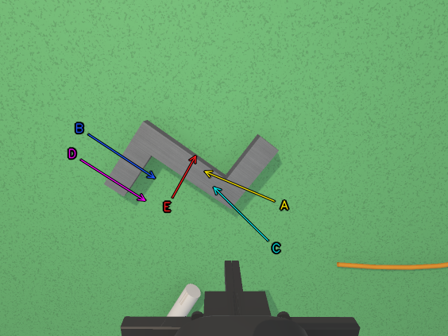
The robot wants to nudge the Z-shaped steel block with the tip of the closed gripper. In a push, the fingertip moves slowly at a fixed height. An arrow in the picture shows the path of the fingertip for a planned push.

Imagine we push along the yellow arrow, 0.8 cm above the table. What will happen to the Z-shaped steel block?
It slides along with almost no turn.
